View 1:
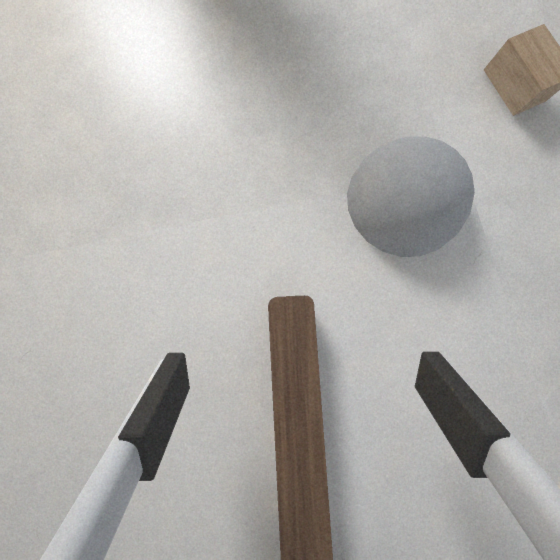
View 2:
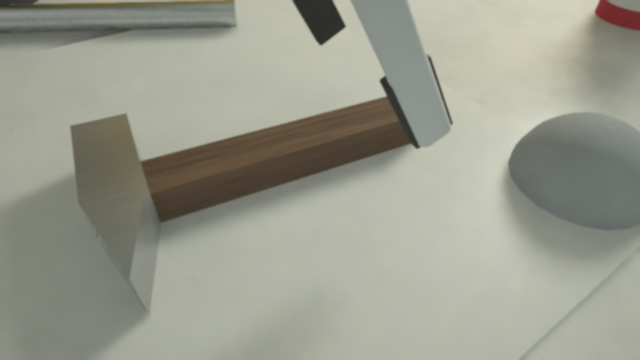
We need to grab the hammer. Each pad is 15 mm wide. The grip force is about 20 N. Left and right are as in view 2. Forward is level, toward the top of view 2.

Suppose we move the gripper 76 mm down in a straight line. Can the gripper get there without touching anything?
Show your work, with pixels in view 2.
Path of the gripper's tip: (373, 75) to (359, 185)
Height above the table: 44 mm to -32 mm
After 40 mm, a finger hits the table at (316, 101).
Answer: No.
